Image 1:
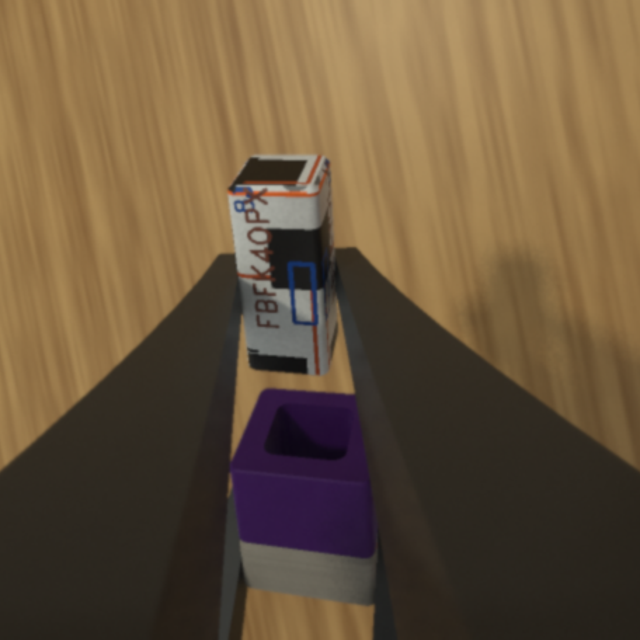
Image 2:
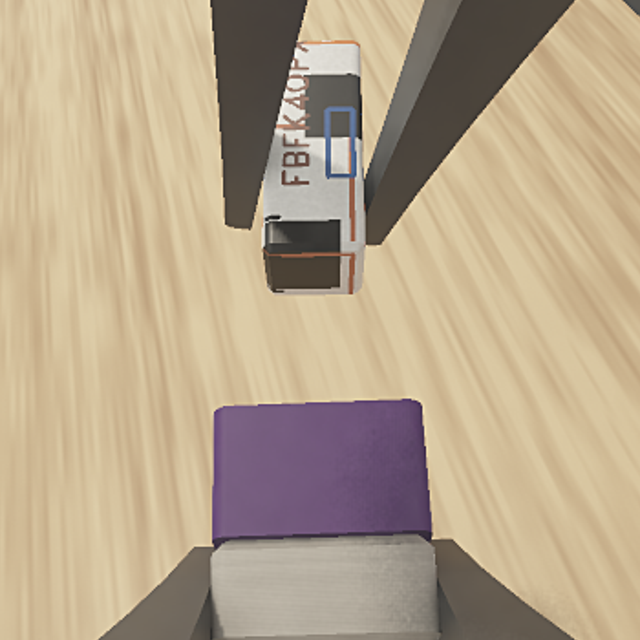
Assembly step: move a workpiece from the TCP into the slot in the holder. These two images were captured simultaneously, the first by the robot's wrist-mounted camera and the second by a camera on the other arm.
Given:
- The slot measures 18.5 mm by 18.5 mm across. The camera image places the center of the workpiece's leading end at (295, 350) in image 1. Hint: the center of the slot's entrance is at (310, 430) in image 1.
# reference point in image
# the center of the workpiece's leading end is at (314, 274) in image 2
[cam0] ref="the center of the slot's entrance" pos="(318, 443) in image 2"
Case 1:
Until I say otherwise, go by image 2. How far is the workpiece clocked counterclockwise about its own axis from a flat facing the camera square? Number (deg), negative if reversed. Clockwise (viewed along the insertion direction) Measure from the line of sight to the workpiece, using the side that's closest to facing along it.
-1
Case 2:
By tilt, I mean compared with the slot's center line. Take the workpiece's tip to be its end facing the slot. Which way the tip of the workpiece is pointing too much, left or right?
It points too much to the left.
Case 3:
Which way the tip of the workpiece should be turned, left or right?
It should be turned to the right.
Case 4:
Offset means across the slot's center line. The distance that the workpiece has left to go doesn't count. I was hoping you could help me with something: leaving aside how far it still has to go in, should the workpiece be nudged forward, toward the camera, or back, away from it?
back
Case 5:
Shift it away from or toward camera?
Away
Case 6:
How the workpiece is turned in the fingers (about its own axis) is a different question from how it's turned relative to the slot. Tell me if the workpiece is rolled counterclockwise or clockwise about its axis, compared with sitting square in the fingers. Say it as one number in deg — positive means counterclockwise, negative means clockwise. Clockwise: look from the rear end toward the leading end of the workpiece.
-13
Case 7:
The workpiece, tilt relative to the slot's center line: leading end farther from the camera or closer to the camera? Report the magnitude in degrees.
5° farther
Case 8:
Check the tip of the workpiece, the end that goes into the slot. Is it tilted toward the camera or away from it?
Away from it
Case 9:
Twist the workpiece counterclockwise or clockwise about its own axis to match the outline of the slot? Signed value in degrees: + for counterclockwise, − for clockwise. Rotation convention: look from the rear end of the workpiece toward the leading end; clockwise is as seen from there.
0
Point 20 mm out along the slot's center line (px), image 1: (303, 354)
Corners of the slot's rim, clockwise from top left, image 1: (279, 402), (355, 408), (345, 461), (260, 453)
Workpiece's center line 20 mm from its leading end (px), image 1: (288, 265)
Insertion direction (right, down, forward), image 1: [0.09, 0.93, 0.35]
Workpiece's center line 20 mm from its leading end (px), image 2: (313, 167)
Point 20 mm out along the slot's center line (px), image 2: (314, 334)
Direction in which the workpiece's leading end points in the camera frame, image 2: [0.00, 0.96, -0.28]
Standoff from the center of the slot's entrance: 2.61 cm
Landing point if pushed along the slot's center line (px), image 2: (319, 420)
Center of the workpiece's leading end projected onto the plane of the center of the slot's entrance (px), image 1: (304, 455)
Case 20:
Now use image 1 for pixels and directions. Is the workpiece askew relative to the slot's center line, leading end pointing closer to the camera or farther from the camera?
Farther
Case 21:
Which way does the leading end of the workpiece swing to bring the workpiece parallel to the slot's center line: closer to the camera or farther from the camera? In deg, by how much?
5° closer
